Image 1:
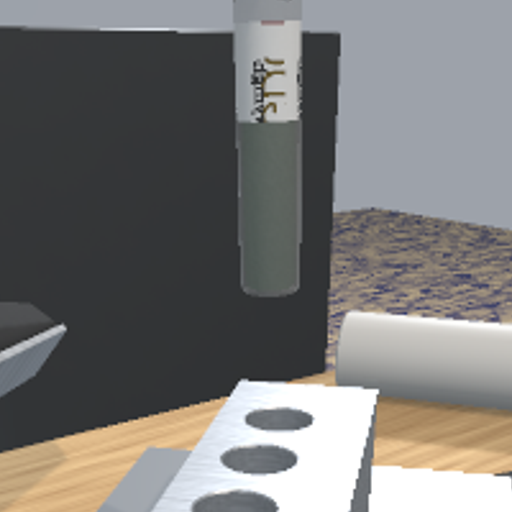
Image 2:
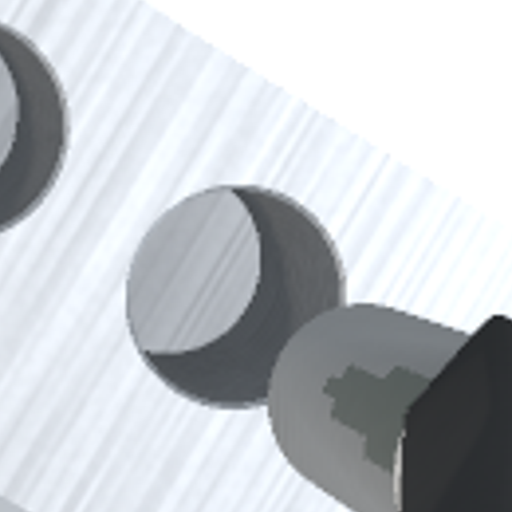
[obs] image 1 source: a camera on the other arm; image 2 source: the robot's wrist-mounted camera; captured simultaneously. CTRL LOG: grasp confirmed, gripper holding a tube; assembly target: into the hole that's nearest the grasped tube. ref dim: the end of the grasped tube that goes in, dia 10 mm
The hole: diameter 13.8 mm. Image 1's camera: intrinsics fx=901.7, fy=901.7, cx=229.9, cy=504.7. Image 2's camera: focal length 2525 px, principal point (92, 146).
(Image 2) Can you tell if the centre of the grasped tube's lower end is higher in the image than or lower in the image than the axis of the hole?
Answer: lower
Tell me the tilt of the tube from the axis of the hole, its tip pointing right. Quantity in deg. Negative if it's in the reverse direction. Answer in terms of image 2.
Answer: 1
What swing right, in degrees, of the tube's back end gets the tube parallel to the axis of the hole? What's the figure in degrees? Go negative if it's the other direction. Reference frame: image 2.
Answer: 1
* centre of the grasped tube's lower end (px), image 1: (270, 289)
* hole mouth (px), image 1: (259, 458)
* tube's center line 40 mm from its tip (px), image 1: (267, 23)
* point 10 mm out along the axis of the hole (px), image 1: (259, 407)
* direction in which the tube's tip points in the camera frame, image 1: [0.03, 0.88, 0.47]
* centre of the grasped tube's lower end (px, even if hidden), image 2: (358, 398)
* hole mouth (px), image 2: (237, 297)
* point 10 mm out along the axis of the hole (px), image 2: (271, 316)
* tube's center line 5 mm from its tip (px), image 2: (382, 410)
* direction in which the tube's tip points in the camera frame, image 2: [-0.13, -0.02, 0.99]
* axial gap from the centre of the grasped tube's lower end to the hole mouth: 31.0 mm
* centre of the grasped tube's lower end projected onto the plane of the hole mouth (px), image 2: (234, 323)
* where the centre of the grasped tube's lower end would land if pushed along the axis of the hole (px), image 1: (268, 457)
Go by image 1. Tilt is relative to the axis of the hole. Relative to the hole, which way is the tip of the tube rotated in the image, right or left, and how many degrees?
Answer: Right, 2 degrees
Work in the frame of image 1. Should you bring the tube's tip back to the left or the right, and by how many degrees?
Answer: The left, 2°
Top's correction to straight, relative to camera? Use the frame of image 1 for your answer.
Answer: 2° away from the camera.
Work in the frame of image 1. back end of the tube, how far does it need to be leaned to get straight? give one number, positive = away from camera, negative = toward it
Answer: +2°
